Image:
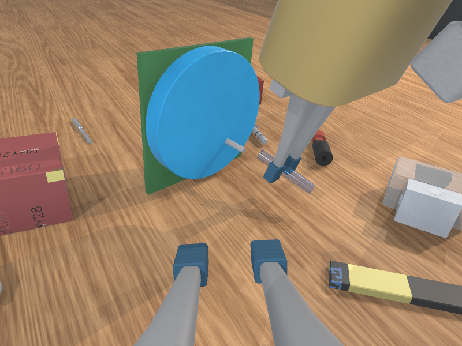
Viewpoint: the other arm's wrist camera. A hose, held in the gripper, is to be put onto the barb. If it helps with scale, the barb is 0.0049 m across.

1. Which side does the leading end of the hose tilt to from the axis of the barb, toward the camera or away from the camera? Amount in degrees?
Toward, 21°

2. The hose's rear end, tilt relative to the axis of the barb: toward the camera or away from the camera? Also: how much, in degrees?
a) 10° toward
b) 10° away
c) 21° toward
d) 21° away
d

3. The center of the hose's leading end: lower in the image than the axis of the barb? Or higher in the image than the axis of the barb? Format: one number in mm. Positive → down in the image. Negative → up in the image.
-3.7

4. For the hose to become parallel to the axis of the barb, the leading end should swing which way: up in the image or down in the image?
Down

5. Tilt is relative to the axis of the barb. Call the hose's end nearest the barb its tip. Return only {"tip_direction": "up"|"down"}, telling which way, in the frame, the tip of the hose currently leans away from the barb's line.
{"tip_direction": "up"}

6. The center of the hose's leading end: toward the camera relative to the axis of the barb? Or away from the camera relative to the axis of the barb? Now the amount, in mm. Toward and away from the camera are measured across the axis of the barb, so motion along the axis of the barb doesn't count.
Away, 1.8 mm

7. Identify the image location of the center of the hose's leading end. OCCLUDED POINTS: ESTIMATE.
(260, 153)

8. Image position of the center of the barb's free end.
(244, 150)

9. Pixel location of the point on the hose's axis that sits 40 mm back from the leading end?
(304, 184)

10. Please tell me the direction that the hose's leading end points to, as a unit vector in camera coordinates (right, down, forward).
[-0.79, -0.57, 0.24]

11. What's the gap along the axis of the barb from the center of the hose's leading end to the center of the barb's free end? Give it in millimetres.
13.4 mm

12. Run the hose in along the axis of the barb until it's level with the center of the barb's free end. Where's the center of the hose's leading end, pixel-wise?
(247, 147)

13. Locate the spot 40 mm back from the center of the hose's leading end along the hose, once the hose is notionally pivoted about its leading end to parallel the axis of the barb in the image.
(302, 176)

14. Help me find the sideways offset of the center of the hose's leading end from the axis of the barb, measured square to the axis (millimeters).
4.1 mm
